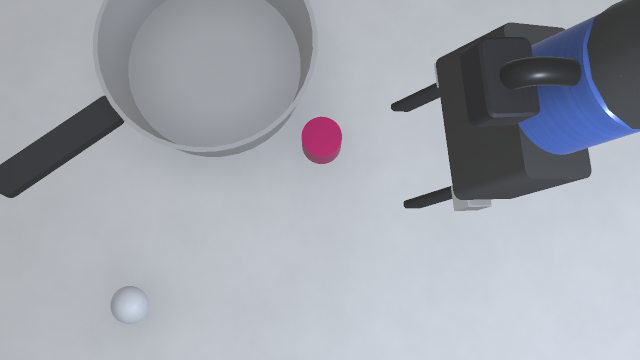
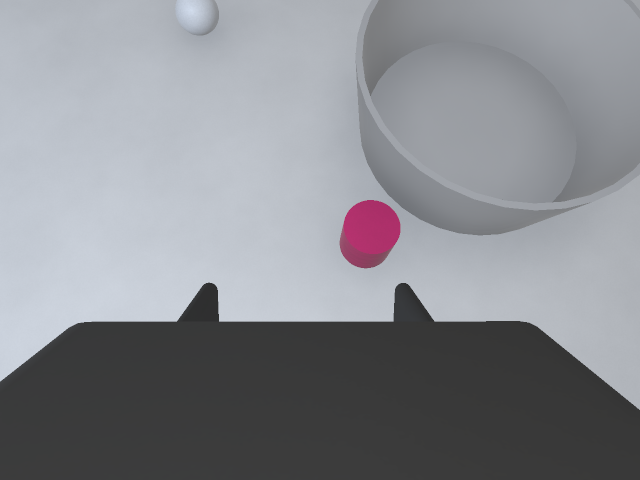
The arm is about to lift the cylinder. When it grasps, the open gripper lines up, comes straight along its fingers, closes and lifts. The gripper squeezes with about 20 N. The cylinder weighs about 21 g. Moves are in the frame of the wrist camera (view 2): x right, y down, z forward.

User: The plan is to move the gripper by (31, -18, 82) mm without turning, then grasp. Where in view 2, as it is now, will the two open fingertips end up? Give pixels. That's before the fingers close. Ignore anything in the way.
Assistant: (312, 249) and (427, 250)

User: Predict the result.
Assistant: It slips out as the fingers close.

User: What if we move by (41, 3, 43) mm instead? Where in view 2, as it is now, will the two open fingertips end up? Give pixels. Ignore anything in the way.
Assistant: (332, 298) and (469, 298)

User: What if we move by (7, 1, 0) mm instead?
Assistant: (239, 307) and (414, 307)

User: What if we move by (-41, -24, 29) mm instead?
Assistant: (135, 236) and (285, 237)
